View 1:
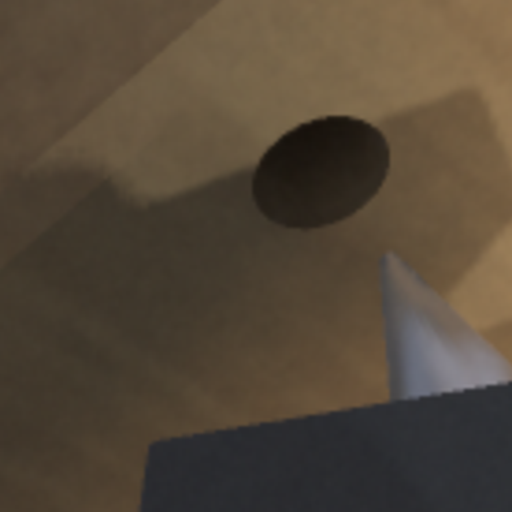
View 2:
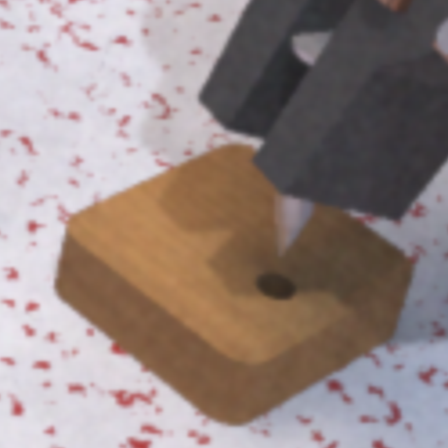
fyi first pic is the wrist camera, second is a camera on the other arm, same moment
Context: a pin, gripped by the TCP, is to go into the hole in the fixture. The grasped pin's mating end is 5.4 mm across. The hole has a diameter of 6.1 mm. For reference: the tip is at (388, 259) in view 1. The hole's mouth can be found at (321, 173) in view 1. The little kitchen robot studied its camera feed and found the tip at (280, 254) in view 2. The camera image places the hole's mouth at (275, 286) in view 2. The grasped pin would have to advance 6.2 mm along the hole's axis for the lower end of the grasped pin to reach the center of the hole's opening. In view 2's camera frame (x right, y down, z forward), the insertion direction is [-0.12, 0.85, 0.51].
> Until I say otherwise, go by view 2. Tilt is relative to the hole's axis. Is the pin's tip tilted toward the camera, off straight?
Yes.
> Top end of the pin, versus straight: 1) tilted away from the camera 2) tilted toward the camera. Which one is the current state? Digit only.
1
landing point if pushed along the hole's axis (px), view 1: (338, 160)
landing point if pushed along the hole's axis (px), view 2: (271, 288)
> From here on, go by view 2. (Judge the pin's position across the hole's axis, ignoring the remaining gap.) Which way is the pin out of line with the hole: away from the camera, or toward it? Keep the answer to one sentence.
It is out of line toward the camera.
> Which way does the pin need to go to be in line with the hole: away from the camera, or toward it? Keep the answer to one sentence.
It needs to go away from the camera.
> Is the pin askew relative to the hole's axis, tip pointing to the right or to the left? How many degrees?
right, 1°
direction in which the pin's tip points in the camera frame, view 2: [-0.12, 0.87, 0.47]
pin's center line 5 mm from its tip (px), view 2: (288, 226)
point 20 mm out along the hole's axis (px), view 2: (306, 175)
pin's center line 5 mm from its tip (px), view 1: (430, 348)
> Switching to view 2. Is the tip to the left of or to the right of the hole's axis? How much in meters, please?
left, 0.0005 m
